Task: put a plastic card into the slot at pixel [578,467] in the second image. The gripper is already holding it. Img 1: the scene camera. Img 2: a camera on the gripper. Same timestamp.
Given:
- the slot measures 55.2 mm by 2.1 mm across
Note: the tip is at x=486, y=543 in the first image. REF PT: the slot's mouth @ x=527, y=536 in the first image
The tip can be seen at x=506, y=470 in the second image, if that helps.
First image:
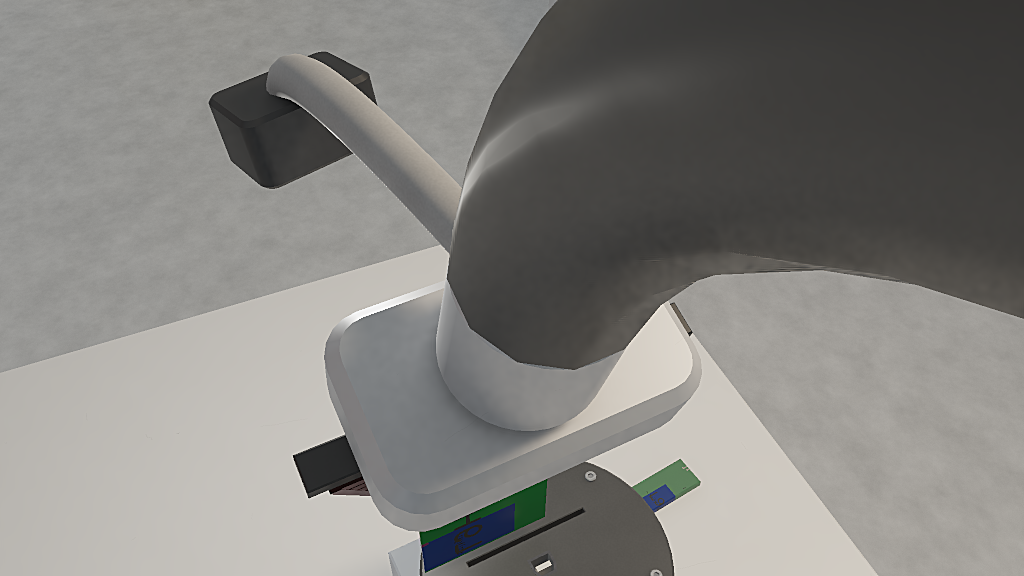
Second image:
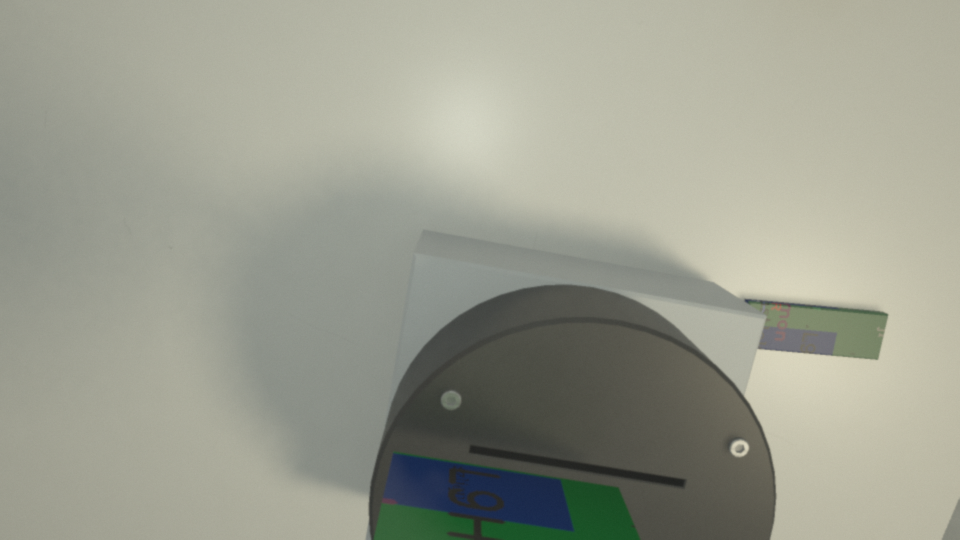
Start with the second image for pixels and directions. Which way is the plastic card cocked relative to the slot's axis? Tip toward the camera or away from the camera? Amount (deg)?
0 deg

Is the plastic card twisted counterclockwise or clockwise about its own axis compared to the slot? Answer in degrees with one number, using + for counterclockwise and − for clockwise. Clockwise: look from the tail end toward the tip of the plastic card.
0

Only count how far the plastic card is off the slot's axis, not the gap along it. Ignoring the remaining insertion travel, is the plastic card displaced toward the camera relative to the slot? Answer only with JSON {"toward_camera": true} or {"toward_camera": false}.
{"toward_camera": true}

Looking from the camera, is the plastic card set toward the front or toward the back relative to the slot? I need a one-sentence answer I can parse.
It is set toward the front.

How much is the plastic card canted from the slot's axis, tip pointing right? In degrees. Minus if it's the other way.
0
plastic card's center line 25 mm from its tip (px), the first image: x=485, y=512
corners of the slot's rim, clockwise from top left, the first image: x=467, y=562, x=582, y=507, x=584, y=511, x=469, y=566
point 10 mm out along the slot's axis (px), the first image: x=527, y=524
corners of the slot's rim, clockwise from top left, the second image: x=471, y=446, x=684, y=480, x=682, y=487, x=470, y=453
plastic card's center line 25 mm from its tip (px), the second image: x=513, y=530
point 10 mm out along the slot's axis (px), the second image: x=584, y=487
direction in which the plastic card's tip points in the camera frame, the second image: [-0.03, -0.21, 0.98]
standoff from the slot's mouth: 9.2 mm
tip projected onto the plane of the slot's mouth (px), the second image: x=504, y=452
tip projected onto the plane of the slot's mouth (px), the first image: x=486, y=554

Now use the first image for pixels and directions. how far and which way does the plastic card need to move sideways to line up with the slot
17.0 mm right

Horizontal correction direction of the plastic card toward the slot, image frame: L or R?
R
